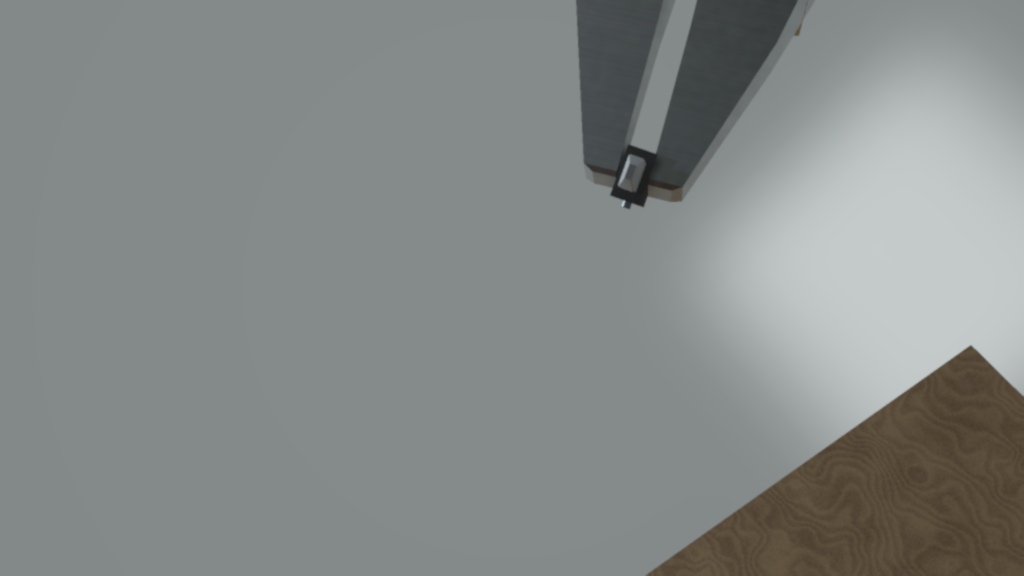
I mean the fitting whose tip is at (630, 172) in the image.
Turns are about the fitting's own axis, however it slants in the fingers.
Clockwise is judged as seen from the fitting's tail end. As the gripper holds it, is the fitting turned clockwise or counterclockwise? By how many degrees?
6 deg counterclockwise

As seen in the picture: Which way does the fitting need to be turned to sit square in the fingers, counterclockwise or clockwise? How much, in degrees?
6 deg counterclockwise
